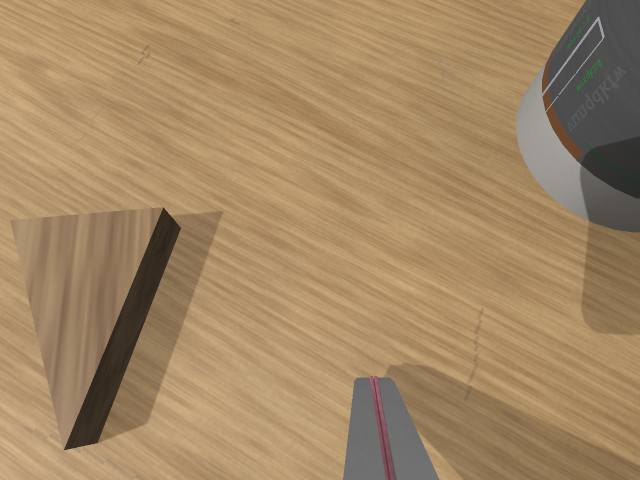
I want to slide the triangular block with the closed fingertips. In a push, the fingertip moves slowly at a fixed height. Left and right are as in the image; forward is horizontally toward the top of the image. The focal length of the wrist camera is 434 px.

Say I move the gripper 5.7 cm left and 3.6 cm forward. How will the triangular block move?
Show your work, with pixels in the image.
The push goes from (372, 386) to (120, 223).
In the image, it goes mostly left.
The center of mass is at (95, 290). Projected to the push's height, it's at (91, 288).
The push's line passes above the center of mass.
Pushing left, above the center of mass, turns it counterclockwise.
Answer: It slides, and turns counterclockwise by about 30° (seen from above).
